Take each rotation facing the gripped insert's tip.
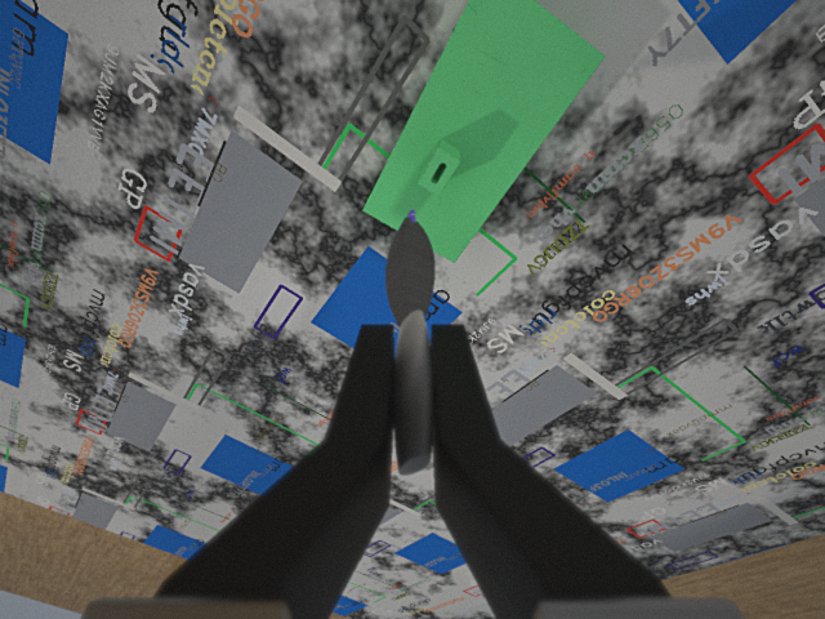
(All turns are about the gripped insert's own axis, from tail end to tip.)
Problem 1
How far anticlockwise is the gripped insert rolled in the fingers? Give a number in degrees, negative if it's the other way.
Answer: 28
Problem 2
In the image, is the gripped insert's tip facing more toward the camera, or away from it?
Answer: Away
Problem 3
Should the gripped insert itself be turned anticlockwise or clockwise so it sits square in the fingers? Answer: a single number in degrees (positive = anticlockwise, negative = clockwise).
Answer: -28
